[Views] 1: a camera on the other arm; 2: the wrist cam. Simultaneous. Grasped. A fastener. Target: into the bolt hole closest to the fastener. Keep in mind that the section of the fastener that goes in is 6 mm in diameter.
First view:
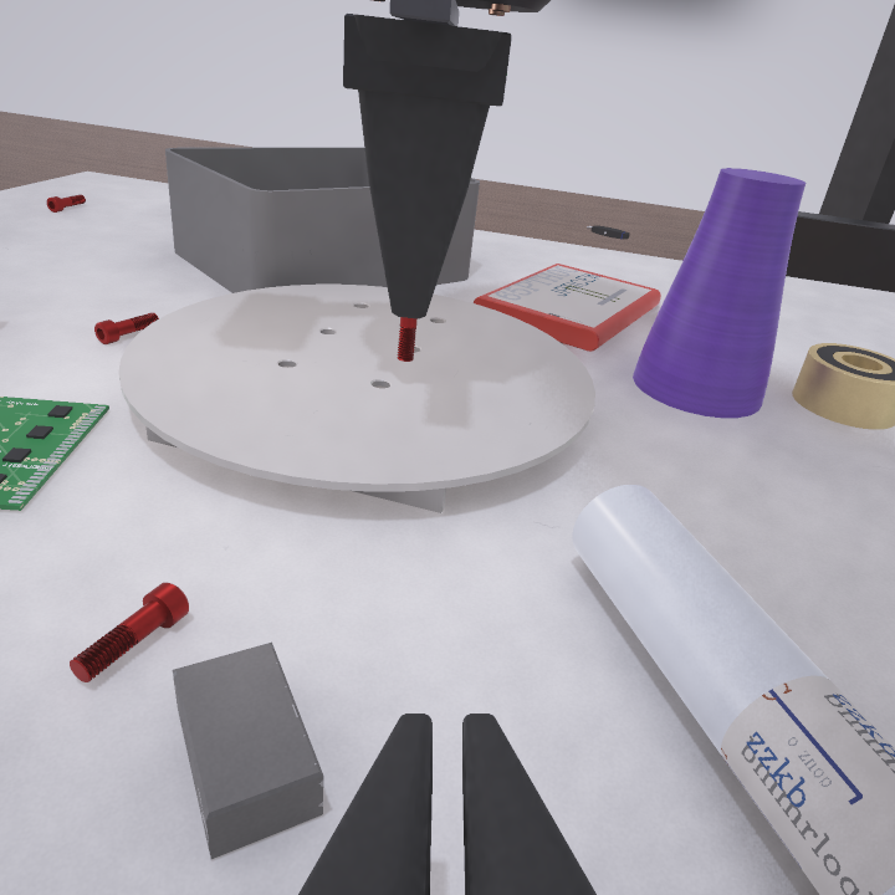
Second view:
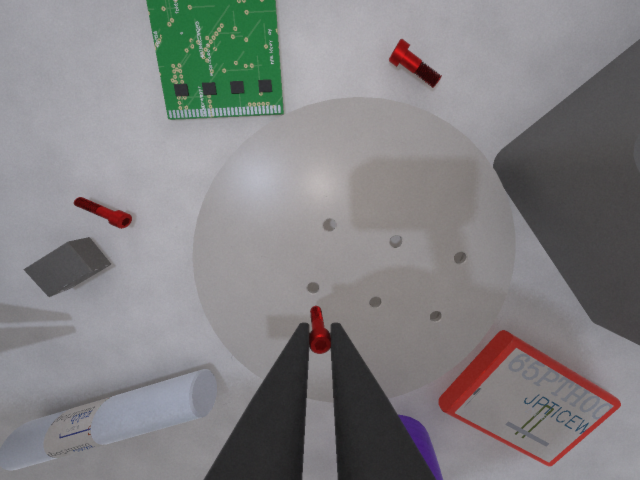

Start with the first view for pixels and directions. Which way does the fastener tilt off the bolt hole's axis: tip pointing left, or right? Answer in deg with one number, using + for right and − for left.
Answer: -1
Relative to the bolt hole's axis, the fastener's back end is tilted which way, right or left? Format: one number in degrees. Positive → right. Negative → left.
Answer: 1
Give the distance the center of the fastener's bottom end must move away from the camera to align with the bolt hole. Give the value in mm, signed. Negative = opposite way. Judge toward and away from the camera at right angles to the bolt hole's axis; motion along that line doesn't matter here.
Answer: -1
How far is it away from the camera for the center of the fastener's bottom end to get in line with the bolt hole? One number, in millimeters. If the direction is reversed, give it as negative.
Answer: -1
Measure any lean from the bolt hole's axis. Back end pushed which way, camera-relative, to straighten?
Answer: Toward the camera.
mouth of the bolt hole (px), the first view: (381, 383)
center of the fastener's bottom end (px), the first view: (405, 359)
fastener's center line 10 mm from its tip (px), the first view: (407, 331)
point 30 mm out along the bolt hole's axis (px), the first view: (385, 302)
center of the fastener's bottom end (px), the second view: (315, 310)
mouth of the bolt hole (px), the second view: (313, 288)
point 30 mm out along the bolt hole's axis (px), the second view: (310, 319)
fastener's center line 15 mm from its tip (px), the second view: (318, 328)
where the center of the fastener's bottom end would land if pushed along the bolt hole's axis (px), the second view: (316, 301)
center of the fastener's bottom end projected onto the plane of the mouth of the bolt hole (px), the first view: (403, 383)
